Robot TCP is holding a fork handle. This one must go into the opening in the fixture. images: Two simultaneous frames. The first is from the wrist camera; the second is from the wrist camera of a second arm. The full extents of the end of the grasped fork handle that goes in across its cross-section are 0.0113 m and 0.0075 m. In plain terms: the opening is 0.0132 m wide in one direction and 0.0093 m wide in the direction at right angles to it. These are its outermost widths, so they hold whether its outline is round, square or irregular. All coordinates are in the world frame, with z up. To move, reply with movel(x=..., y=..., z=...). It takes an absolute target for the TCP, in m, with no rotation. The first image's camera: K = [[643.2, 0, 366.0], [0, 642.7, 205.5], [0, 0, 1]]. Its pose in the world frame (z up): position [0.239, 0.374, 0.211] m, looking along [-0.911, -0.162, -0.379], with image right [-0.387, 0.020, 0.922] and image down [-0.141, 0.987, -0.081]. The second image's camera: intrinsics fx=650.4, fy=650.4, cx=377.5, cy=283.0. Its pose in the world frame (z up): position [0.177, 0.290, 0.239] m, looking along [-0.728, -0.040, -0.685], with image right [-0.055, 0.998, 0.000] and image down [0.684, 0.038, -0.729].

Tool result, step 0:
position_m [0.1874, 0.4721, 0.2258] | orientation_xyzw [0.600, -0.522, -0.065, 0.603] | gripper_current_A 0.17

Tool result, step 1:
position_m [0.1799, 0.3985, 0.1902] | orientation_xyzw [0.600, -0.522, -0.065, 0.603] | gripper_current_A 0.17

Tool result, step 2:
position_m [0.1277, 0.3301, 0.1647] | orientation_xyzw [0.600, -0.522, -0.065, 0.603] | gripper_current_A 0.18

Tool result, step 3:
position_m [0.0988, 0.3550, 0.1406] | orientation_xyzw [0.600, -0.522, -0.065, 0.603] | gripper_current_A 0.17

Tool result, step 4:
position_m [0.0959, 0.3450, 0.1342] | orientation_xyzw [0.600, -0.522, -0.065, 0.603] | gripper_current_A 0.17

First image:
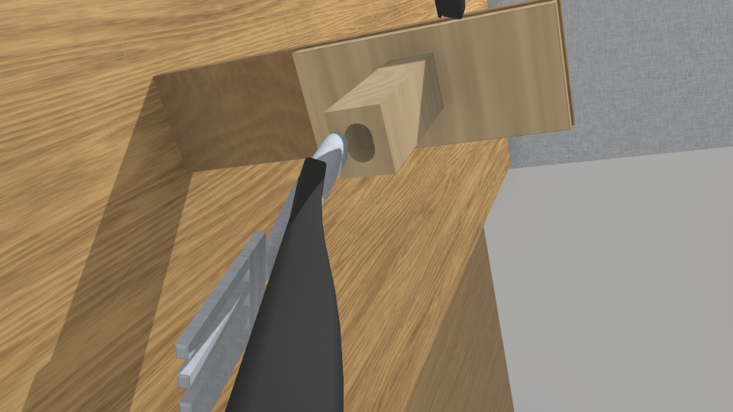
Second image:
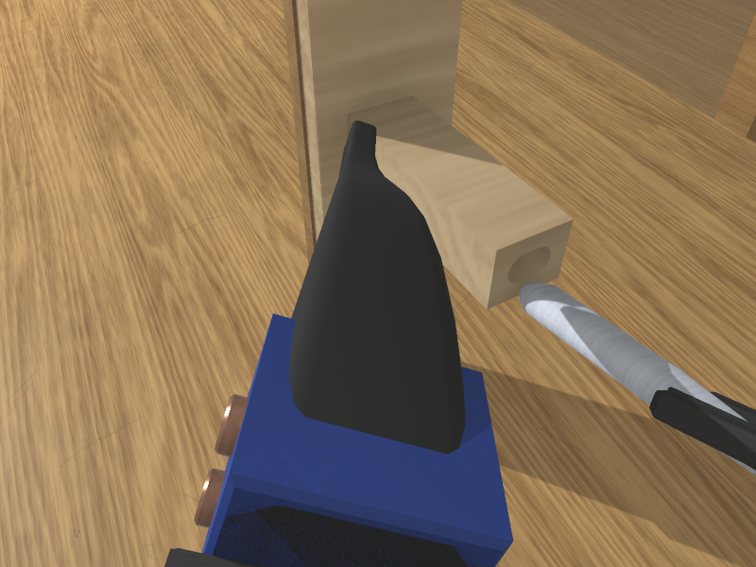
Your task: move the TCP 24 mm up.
movel(x=0.0959, y=0.3450, z=0.1582)

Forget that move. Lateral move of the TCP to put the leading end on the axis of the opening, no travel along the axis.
movel(x=0.0954, y=0.3457, z=0.1405)

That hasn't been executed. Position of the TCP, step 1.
[0.1799, 0.3985, 0.1902]
